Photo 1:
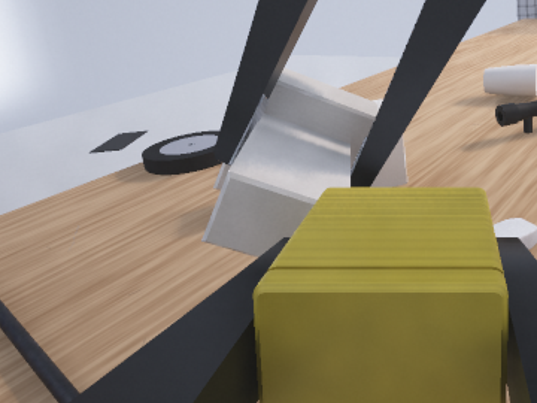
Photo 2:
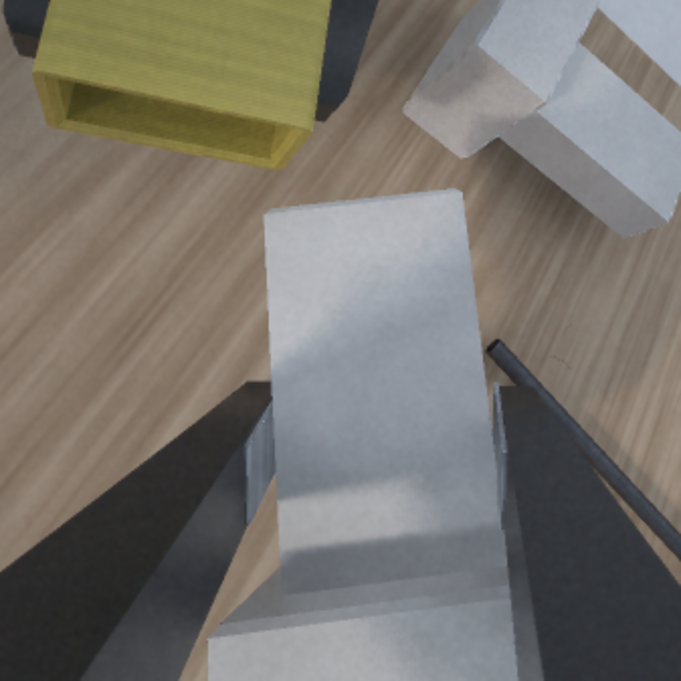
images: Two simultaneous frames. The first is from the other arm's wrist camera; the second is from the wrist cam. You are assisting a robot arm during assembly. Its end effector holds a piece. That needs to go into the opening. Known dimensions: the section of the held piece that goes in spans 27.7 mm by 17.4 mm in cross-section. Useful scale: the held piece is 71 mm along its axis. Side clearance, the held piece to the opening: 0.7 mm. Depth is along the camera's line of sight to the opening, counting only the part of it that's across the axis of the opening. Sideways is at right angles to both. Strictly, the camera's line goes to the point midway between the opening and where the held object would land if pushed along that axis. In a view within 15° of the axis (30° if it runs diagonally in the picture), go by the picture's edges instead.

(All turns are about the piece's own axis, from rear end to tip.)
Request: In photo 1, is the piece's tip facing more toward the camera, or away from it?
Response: toward
